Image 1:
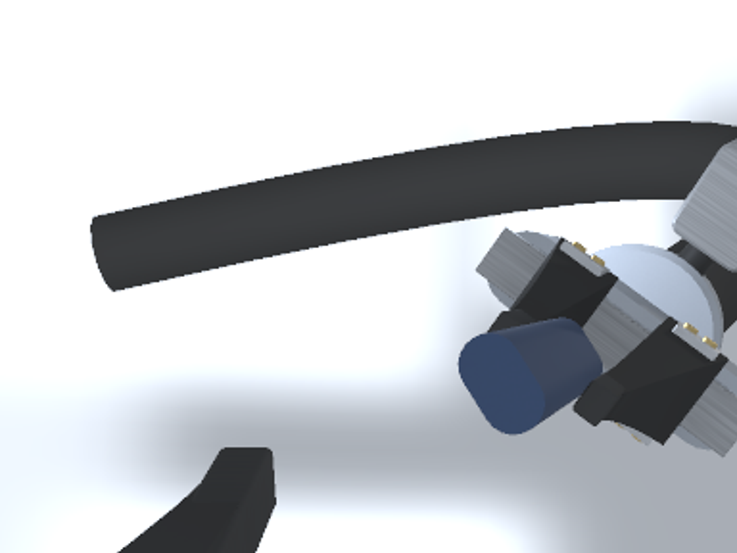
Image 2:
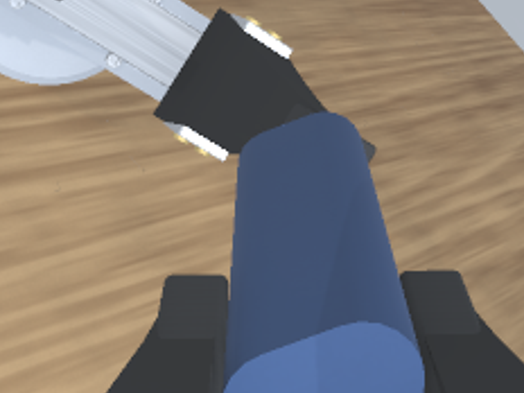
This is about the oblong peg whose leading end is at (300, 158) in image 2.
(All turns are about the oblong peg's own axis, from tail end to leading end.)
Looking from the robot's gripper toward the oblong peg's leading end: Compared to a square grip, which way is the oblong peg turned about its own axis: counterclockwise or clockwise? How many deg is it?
21° counterclockwise
